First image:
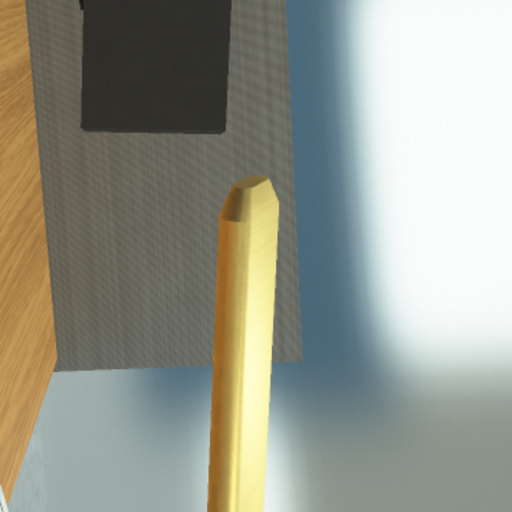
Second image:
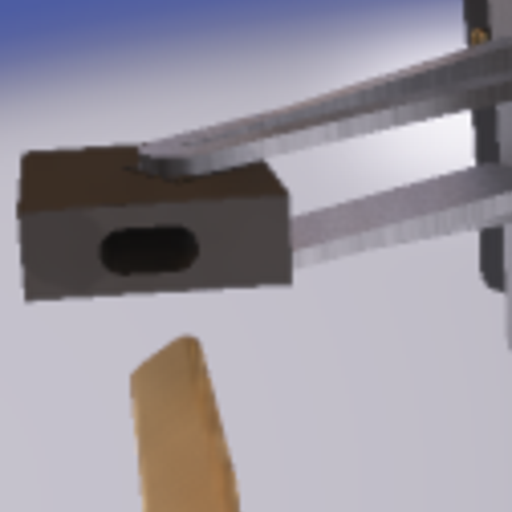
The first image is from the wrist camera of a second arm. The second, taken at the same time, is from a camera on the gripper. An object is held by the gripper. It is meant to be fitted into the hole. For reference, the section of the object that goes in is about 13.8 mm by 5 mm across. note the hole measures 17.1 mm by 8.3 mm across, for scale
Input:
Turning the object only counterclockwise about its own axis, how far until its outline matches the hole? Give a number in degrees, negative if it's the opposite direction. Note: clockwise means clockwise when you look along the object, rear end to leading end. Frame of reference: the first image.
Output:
-34
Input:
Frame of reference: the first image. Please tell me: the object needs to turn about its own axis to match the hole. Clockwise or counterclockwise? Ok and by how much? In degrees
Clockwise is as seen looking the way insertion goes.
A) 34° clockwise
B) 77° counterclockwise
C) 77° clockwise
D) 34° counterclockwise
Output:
A
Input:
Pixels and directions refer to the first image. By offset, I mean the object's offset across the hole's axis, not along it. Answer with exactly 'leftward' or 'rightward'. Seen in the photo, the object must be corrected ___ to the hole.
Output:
leftward
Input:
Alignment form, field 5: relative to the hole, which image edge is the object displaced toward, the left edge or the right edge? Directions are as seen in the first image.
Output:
Right edge
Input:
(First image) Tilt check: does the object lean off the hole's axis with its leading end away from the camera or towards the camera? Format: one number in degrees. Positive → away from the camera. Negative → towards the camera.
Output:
-1
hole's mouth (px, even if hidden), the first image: (144, 99)
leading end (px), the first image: (251, 181)
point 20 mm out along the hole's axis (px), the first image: (140, 237)
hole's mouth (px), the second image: (149, 250)
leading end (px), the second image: (164, 357)
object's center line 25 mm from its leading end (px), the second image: (173, 410)
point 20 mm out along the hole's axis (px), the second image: (157, 281)
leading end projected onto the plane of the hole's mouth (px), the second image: (159, 336)
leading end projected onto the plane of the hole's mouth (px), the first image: (254, 103)
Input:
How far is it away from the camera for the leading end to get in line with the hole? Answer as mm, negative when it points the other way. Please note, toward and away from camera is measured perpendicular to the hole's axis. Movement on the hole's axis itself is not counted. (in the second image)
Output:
-15.4
